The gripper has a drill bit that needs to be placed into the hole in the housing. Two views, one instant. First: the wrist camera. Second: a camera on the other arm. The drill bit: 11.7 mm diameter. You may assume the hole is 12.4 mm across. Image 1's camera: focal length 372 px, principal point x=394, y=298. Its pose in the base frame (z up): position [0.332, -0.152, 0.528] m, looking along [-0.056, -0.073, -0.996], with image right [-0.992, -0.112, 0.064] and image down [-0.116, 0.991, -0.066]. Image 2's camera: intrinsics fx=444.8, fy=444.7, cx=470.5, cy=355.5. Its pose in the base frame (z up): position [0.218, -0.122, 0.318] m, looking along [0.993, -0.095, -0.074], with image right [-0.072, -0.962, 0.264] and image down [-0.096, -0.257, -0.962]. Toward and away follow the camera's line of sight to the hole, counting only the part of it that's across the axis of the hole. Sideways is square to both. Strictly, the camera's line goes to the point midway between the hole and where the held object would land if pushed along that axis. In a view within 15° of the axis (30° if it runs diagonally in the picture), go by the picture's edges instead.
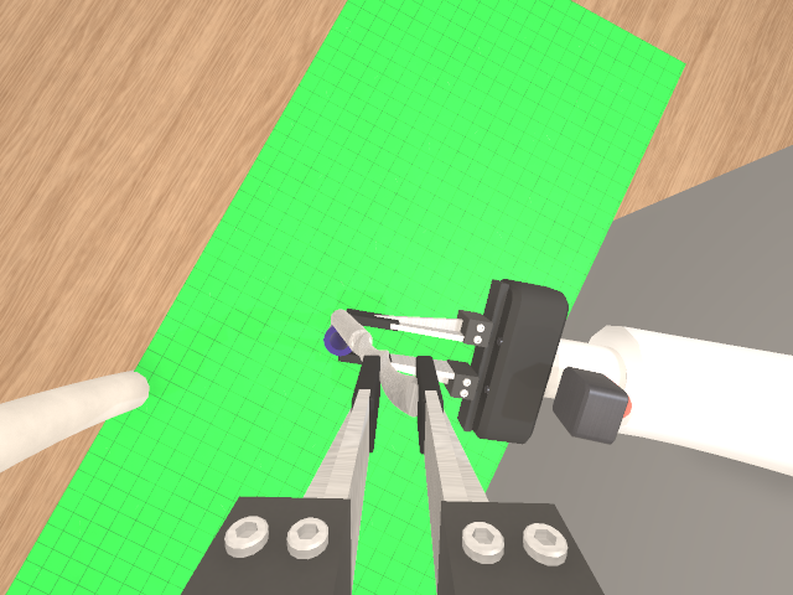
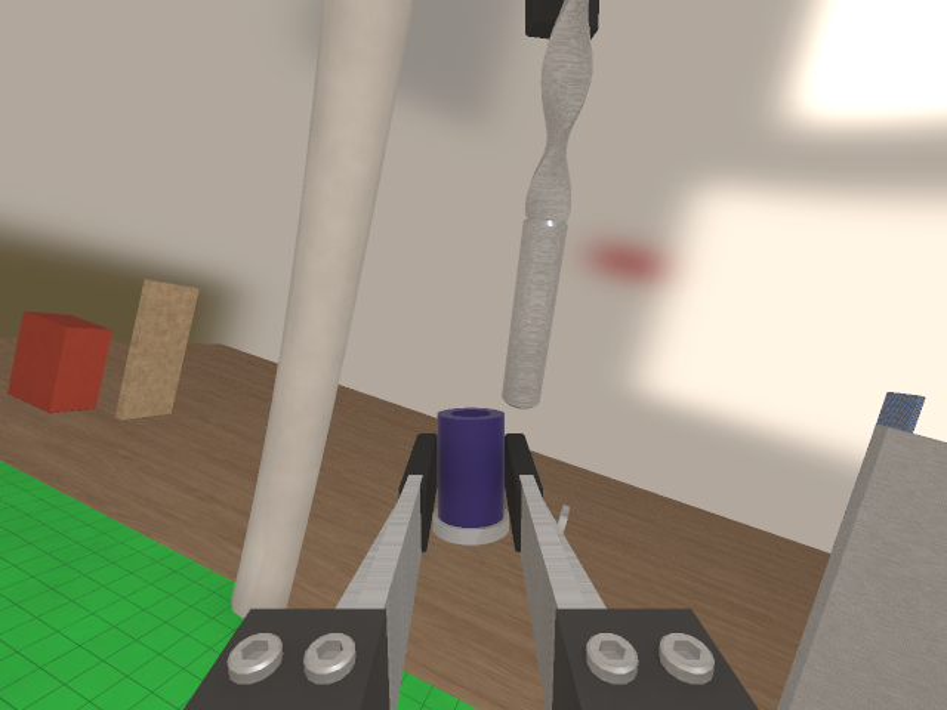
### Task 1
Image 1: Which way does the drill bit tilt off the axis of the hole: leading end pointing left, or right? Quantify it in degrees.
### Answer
left, 17°

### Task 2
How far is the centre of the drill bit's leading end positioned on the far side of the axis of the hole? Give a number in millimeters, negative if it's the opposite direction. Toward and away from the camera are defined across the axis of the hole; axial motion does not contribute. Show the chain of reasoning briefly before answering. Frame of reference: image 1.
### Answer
Image 1: leading end at x=339, y=318, hole at x=339, y=340
Image 2: leading end at x=520, y=401, hole at x=470, y=413
Let g be the gap along the axis, d the offset away from image 1's camera, and s the offset to the right in image 1
s ≈ -7.0 mm
In image 1 it looks -12.0 mm out along the axis: 0.34 g + 0.94 d + 0.04 s = -12.0
In image 2 it looks 3.6 mm out along the axis: 0.98 g + 0.06 d - 0.17 s = 3.6
Solving: g = 3.3 mm, d = -13.7 mm
Final answer: -13.7

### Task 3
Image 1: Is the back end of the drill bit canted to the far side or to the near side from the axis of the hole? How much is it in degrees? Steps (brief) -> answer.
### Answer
Leading end at x=339, y=318
50 mm back along its center line: x=359, y=340
If it were straight, that would be at x=323, y=343
The difference has a component of 18.8 px to the near side
At about 1.98 px/mm, that's 18.8 / 1.98 = 9.5 mm
Its back end leans asin(9.5 / 50) = 11° that way, so its leading end points to the far side
Final answer: near side, 11°

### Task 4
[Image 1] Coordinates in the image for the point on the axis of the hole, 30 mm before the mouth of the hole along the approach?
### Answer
x=330, y=357

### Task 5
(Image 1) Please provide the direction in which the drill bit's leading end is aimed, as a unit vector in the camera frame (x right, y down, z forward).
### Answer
[-0.33, -0.16, 0.93]

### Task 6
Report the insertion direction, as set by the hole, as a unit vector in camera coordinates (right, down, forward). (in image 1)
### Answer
[0.02, -0.19, 0.98]

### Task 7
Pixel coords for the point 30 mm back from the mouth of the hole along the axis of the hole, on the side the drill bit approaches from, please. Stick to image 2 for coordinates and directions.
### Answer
x=470, y=313

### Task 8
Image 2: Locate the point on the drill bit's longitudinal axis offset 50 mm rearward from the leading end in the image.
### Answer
x=544, y=234

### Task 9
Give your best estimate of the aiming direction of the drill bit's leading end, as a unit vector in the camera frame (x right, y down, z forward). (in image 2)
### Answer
[-0.08, 0.92, 0.38]

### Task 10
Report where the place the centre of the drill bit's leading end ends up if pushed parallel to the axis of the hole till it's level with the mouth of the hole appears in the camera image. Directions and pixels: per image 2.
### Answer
x=520, y=412

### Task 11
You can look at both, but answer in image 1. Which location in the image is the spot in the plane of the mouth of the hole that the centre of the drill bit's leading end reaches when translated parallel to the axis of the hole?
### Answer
x=340, y=317
